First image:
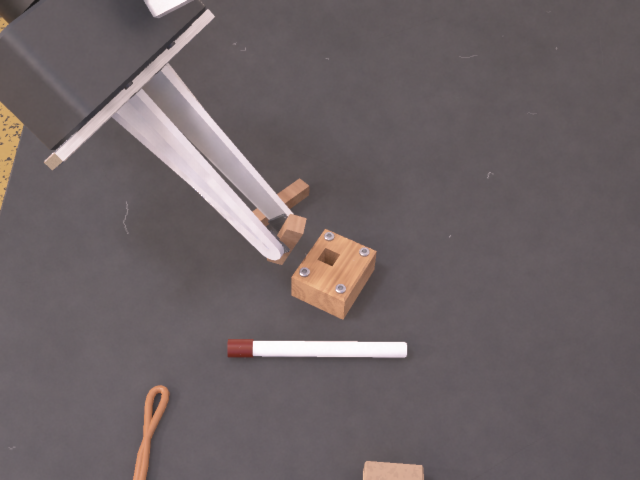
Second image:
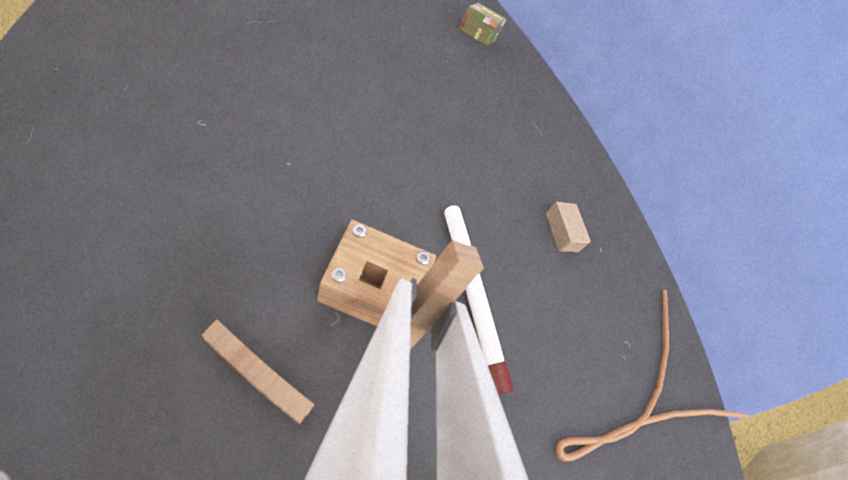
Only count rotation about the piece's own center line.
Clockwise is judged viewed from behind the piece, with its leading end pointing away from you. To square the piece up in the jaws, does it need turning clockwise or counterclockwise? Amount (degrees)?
Clockwise, 21°

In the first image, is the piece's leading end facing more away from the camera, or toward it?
Away

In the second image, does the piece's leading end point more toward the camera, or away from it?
Away

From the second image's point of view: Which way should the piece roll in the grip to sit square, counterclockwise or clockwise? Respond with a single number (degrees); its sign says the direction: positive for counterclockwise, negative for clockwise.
-21
